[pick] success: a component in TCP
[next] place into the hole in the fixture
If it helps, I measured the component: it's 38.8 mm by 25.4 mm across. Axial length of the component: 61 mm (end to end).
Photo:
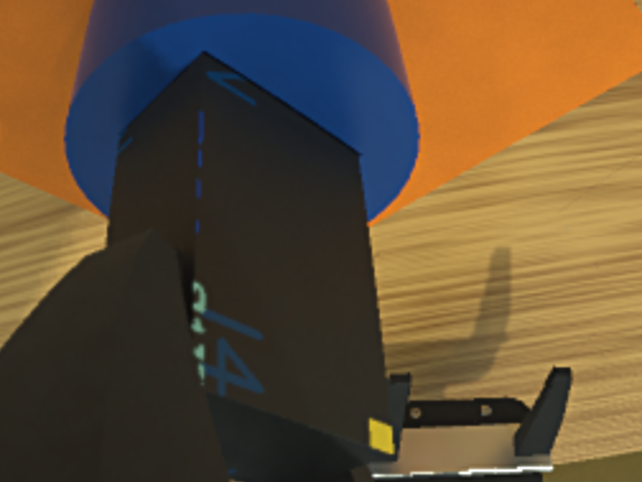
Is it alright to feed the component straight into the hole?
Yes. It's lined up and straight, so push it straight in.
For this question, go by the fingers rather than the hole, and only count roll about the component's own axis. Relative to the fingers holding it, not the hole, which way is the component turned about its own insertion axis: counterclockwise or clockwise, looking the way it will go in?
Counterclockwise
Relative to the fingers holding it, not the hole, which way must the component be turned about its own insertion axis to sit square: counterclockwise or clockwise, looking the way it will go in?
Clockwise
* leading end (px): (241, 142)
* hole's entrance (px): (242, 142)
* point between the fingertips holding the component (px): (231, 330)
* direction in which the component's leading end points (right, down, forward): [0.00, -0.90, 0.44]
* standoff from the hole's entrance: 0.3 mm
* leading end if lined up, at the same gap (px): (242, 143)
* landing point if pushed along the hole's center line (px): (241, 141)
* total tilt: 0 degrees
